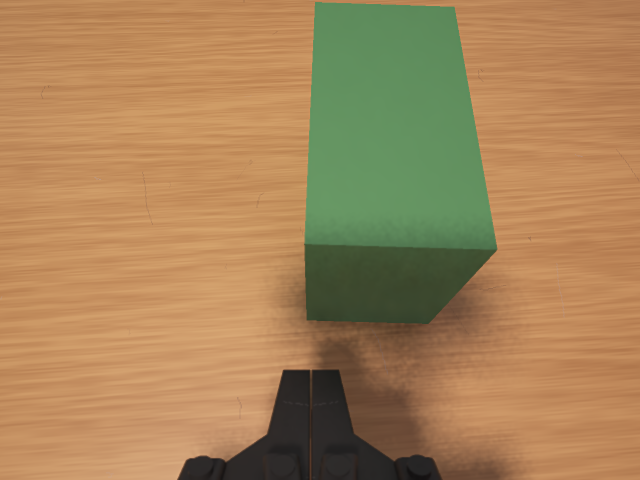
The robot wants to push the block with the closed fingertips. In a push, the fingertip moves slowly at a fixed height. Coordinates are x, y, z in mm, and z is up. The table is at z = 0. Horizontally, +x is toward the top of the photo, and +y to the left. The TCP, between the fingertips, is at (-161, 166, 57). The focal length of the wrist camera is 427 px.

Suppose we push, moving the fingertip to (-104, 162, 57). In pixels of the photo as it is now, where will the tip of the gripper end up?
(326, 196)

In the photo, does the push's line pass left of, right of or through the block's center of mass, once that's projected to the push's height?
Left of it

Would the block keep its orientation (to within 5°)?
No

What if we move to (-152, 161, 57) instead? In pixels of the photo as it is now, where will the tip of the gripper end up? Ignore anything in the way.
(332, 350)

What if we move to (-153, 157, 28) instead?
(338, 373)

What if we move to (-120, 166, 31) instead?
(311, 275)

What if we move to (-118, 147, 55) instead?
(373, 239)
